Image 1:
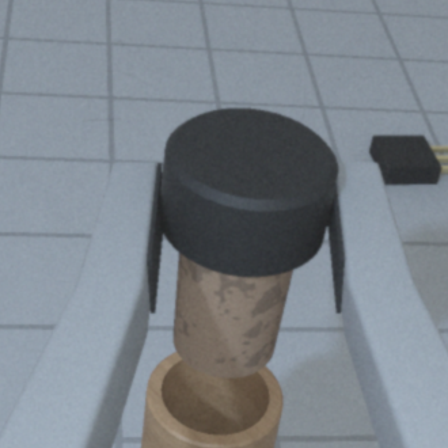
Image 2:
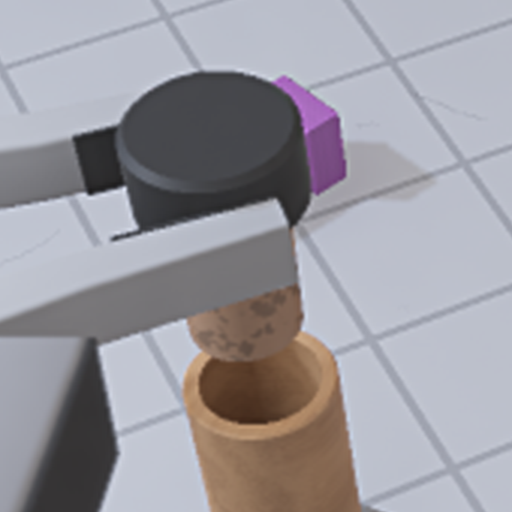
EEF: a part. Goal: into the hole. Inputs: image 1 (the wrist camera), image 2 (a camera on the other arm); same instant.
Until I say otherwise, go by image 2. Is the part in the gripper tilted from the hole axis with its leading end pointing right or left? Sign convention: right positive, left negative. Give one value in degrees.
0

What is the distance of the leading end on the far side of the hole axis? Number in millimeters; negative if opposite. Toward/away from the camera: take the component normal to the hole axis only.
0
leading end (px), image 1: [224, 340]
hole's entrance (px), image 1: [215, 392]
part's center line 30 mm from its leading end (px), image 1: [248, 178]
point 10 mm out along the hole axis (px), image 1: [222, 347]
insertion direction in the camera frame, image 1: [-0.12, 0.78, 0.61]
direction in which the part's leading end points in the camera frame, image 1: [-0.12, 0.79, 0.61]
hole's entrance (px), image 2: [260, 379]
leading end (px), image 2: [246, 320]
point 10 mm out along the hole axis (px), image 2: [250, 328]
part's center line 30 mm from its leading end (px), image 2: [213, 151]
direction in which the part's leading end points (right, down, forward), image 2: [-0.02, 0.66, 0.75]
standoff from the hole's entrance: 12 mm
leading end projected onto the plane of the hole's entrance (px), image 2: [258, 380]
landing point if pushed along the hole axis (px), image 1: [215, 393]
